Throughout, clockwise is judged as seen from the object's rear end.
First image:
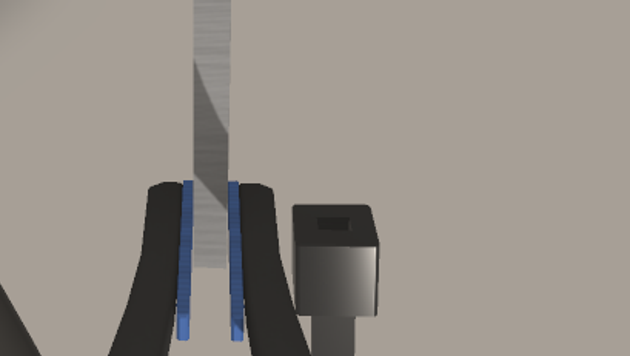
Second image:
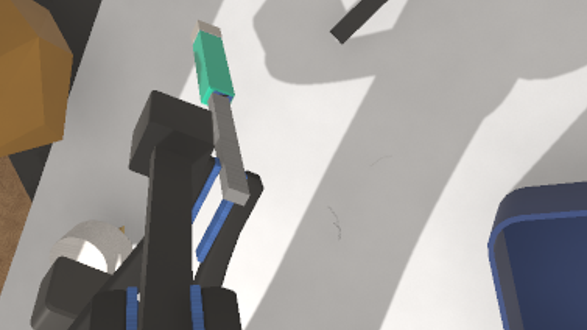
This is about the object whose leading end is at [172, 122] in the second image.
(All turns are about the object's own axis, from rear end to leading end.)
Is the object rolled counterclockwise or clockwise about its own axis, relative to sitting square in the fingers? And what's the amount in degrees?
Clockwise, 23.7°
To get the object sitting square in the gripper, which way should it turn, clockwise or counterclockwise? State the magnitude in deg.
Counterclockwise, 23.7°
